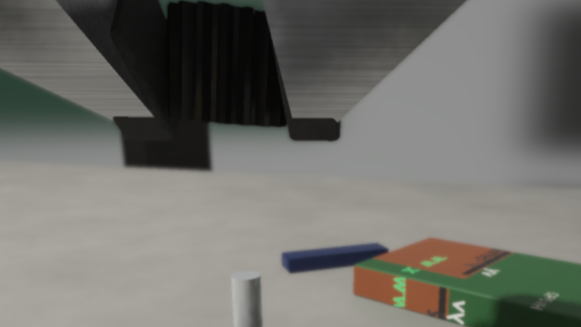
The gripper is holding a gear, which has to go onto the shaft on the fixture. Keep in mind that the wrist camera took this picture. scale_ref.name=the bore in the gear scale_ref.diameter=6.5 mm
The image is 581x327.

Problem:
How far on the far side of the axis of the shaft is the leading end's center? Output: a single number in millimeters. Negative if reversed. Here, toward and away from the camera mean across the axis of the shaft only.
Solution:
-9.1
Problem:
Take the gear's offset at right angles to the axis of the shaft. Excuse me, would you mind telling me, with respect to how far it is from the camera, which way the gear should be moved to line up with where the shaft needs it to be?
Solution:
Farther from the camera
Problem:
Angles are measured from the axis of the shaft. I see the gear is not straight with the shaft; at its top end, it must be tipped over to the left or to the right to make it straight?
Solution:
It must be tipped to the left.
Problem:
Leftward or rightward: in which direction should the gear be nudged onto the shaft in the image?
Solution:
Rightward
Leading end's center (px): (228, 121)
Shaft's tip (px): (245, 275)
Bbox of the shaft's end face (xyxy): [231, 270, 260, 279]
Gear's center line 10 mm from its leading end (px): (230, 63)
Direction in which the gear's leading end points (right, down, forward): [-0.09, 0.96, 0.26]
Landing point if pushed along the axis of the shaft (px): (238, 289)
